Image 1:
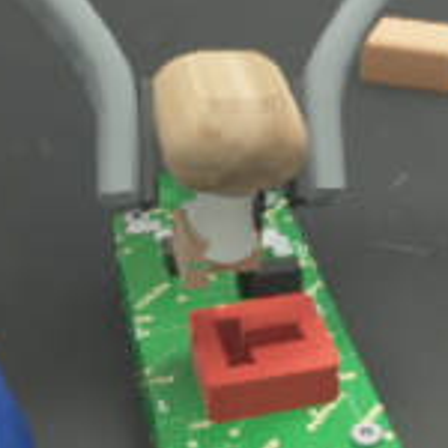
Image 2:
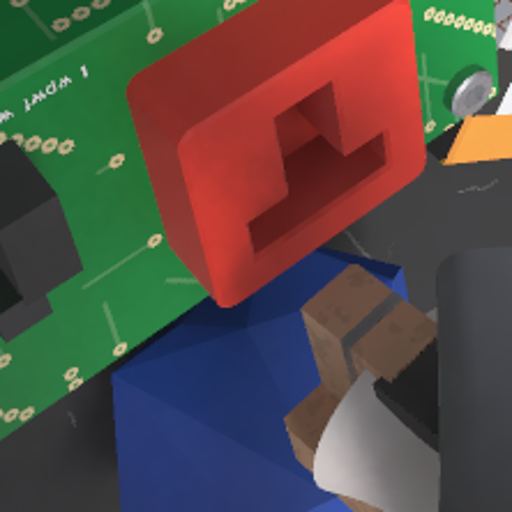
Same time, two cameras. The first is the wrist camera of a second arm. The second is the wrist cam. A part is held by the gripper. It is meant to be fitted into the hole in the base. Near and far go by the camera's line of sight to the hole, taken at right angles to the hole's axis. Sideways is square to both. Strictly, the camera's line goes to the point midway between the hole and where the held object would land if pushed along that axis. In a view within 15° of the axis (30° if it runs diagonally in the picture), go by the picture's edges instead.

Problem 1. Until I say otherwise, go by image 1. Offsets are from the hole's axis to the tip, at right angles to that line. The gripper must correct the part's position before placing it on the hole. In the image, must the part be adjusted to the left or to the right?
To the right

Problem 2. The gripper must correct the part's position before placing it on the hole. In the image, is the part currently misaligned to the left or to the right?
To the left

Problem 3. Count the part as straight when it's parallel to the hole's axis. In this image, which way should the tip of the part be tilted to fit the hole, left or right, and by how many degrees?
Right, 6 degrees

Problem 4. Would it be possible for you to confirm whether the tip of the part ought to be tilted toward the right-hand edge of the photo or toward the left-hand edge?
It ought to be tilted toward the right-hand edge.

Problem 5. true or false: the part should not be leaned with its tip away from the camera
true

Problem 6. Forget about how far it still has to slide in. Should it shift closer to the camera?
Yes
